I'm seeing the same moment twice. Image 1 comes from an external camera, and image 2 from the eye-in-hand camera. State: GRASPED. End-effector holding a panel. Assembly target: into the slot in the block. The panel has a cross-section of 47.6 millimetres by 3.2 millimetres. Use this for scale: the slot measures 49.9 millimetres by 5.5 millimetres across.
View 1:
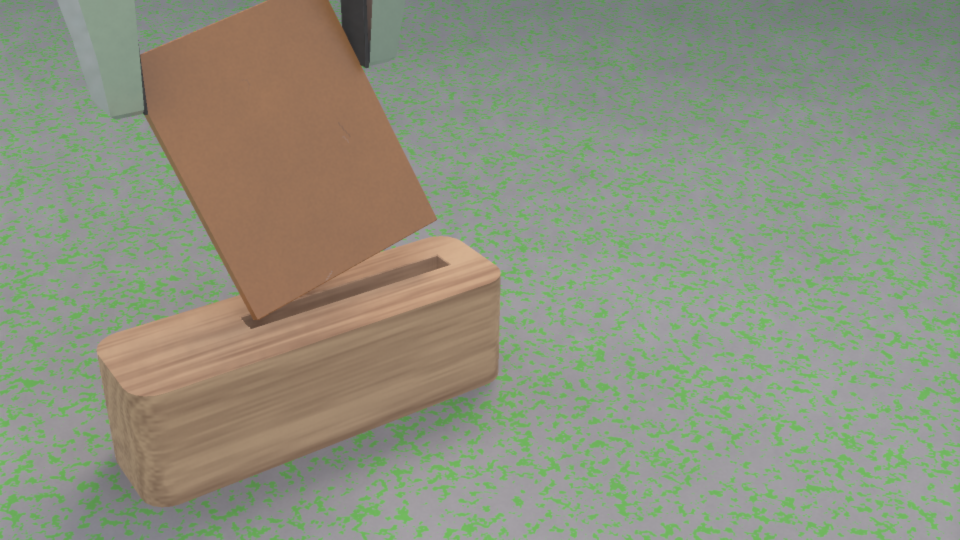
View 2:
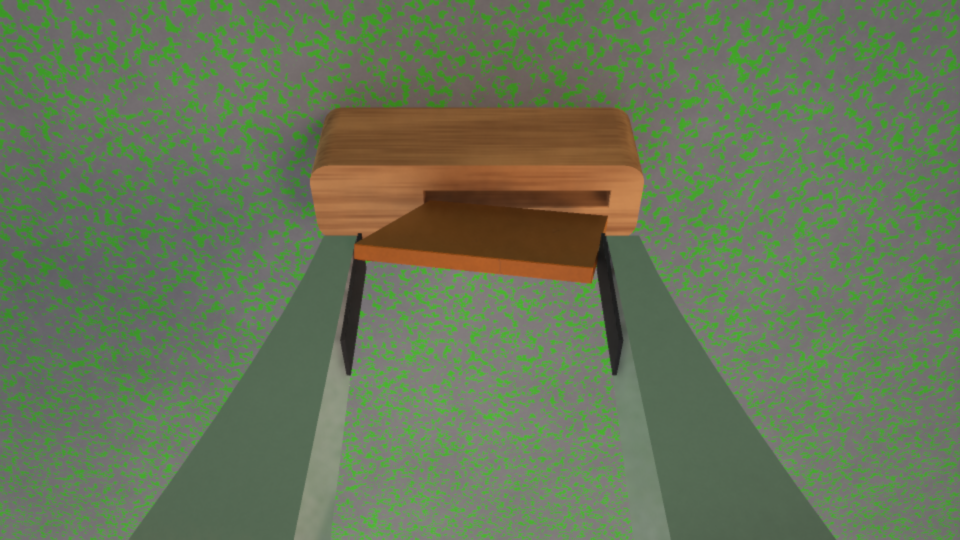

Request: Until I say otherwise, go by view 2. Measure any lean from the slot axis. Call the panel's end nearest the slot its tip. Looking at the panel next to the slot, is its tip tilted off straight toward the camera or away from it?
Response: Its tip is tilted off away from the camera.
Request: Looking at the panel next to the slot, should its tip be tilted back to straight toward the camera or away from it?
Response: Its tip should be tilted back toward the camera.
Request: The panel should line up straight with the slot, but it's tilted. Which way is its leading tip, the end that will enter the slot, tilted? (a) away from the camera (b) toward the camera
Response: a
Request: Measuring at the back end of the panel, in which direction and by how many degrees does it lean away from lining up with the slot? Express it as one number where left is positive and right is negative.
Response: +9°
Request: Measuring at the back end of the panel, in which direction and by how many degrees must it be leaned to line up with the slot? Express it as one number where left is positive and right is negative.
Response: -9°
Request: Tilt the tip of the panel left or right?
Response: Left
